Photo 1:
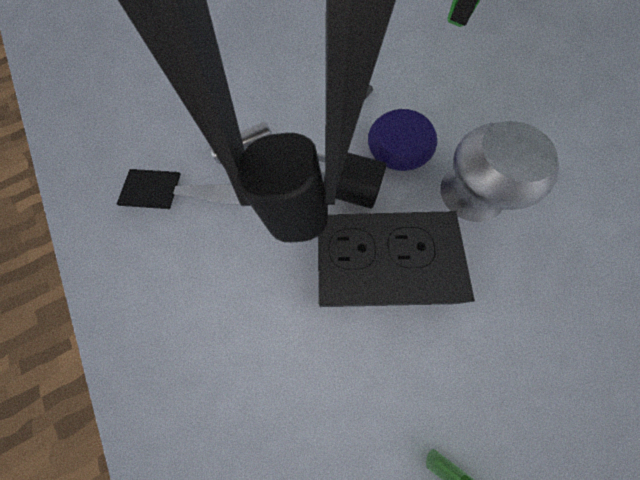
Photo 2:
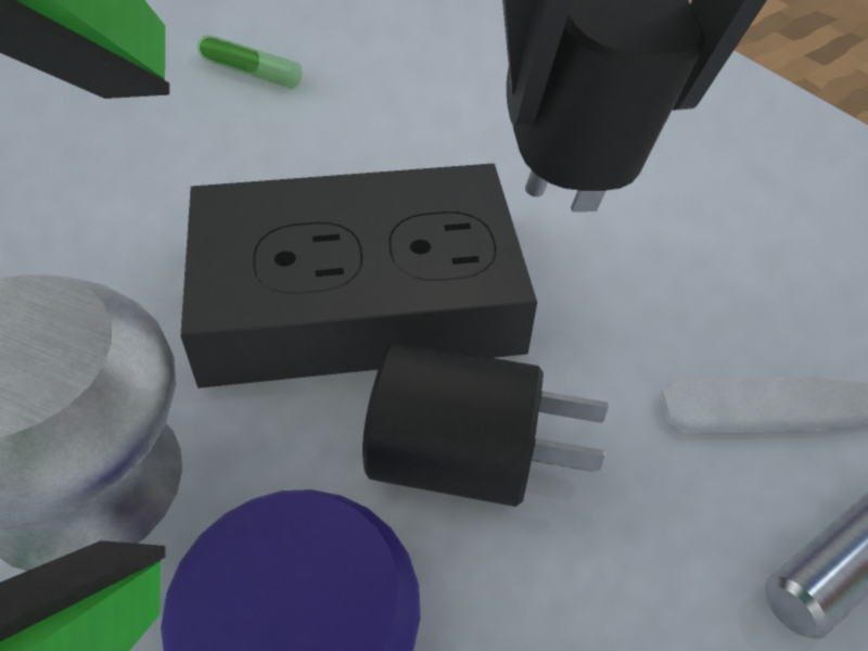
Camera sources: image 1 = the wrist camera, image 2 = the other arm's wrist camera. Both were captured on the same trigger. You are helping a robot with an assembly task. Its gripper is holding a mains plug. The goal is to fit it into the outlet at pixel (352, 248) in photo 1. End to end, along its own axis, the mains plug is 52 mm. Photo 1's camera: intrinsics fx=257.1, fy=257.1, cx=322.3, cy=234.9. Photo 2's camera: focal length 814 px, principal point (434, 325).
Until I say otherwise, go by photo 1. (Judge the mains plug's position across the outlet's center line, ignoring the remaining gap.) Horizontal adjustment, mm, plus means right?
27.0 mm
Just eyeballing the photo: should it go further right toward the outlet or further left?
It should go further right.
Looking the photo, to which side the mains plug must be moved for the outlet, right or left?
Right
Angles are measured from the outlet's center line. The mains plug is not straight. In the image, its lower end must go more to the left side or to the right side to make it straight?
left
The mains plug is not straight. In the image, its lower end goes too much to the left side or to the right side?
right
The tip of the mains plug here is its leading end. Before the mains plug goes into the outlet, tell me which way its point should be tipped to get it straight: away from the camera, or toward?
Away
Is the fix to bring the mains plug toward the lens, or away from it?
Toward the lens, 4.4 mm.
